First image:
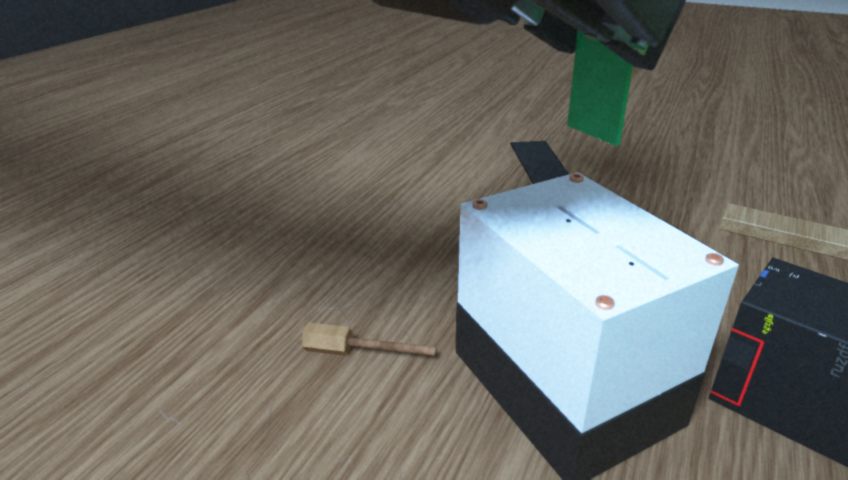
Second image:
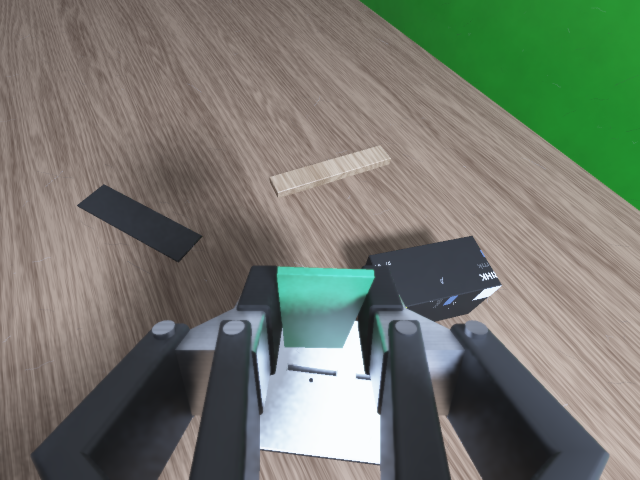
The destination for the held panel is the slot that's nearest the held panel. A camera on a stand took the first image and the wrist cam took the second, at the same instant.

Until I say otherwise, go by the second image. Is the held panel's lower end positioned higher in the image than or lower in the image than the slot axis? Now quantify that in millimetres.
higher, 2 mm

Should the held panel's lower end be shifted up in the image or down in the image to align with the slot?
down

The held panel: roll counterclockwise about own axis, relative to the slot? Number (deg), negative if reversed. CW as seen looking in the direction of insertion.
5.7

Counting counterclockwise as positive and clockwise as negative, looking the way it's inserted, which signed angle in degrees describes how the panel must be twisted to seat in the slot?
-5.7°

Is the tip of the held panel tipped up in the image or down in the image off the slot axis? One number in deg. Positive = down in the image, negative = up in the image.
-0.7

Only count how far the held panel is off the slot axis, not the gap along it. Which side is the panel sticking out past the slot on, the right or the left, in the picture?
left

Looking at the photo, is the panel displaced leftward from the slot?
Yes

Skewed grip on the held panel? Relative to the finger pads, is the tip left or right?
left
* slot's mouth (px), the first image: [577, 218]
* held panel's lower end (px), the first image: [592, 135]
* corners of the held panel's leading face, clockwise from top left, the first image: [566, 126], [570, 124], [620, 145], [615, 146]
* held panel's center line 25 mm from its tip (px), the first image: [602, 64]
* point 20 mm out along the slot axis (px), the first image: [584, 170]
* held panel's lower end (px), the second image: [313, 345]
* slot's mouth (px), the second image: [312, 370]
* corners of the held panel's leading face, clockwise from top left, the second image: [284, 341], [342, 343], [342, 348], [284, 347]
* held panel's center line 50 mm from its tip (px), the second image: [322, 294]
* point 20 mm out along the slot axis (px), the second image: [314, 359]
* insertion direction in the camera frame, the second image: [-0.06, 0.55, 0.83]
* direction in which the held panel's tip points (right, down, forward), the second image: [-0.06, 0.54, 0.84]
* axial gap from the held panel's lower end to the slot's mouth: 33 mm
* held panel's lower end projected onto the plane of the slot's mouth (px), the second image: [310, 364]
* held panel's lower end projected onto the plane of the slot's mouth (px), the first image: [580, 215]
